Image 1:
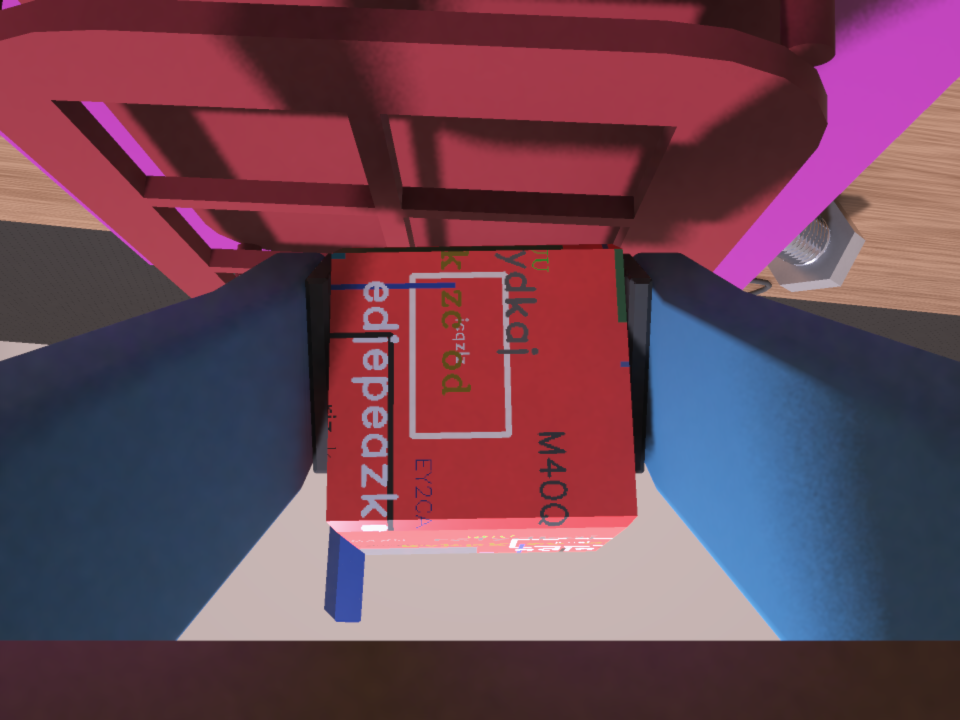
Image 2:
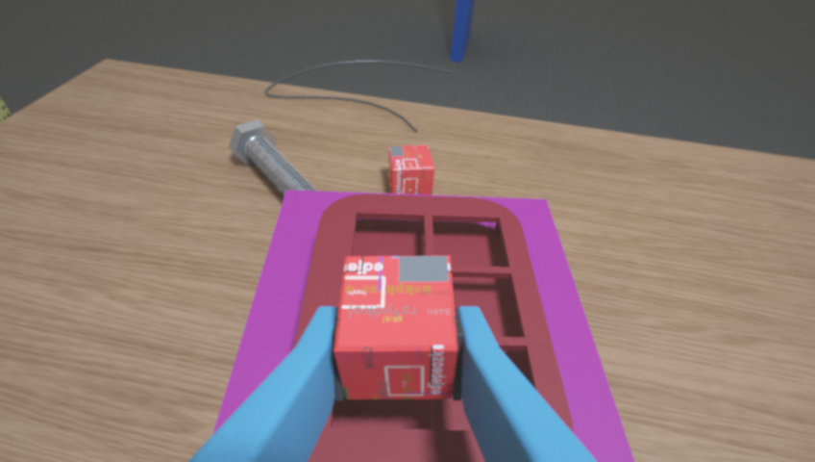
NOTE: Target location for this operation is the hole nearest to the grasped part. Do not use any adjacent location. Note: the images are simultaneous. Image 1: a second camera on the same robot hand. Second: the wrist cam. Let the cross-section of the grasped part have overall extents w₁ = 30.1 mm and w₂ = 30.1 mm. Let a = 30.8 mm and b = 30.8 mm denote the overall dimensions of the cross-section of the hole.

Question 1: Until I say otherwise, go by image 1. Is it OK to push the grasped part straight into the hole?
No. Tilt the grasped part's tail end 3.6° to the left and 4.7° away from the viewer, pivoting on its leading end. Move the grasped part 4.7 mm to the right and 2.0 mm toward the viewer. Then push it straight in.
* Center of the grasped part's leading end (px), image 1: [477, 289]
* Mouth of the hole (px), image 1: [522, 172]
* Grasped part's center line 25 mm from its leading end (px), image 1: [480, 502]
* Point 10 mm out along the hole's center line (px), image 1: [519, 254]
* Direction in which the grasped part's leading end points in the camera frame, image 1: [-0.02, -0.97, 0.26]
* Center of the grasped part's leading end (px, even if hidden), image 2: [399, 352]
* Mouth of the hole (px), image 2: [383, 382]
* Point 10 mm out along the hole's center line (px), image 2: [384, 365]
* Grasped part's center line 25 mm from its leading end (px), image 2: [397, 307]
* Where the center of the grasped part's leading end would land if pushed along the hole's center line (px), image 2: [398, 376]
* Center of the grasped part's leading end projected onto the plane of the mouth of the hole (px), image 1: [482, 177]

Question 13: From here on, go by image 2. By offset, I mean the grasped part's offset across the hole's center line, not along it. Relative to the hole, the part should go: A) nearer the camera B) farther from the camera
A

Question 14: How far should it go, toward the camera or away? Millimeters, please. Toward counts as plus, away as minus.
+2.1 mm
